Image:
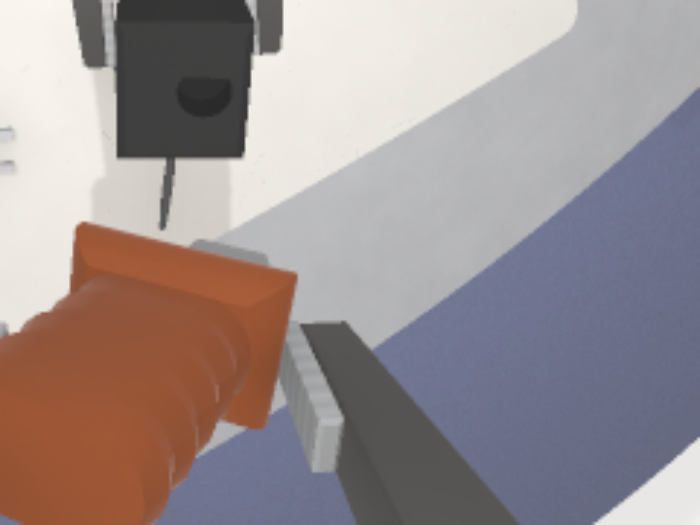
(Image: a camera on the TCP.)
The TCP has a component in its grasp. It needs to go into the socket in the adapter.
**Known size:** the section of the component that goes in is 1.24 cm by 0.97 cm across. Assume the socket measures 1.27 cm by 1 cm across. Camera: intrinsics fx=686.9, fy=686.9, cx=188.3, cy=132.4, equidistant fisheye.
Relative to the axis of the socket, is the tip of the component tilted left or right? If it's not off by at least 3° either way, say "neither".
Right
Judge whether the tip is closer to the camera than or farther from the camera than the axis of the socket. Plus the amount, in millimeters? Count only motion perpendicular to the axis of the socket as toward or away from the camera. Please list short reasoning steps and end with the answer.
Tip at [229, 267], socket at [204, 92]
Gap along the axis ≈ 63.0 mm
Pushed straight in, it lands at [198, 81]
Its miss has a component of 11.6 px closer to the camera
Scale that way ≈ 4.01 px/mm
Offset = 11.6 / 4.01 = 2.9 mm
Final answer: 2.9 mm closer
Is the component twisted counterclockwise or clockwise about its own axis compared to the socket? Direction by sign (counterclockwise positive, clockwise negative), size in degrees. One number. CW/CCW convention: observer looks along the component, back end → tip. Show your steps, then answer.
Across its tip, its midline runs from [191, 258] to [268, 276]
Matched to the socket, that would run from [191, 260] to [268, 275]
So it's rolled about 3° clockwise
Final answer: -3
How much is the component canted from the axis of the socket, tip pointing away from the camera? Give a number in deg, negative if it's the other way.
26
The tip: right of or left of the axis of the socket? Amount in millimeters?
0.8 mm left
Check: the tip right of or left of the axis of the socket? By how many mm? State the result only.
0.8 mm left
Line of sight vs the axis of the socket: 26°
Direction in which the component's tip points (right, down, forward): [0.33, -0.11, 0.94]
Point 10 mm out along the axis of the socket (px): [208, 113]
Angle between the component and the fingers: 24°
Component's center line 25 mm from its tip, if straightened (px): [250, 403]
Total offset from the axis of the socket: 3.0 mm
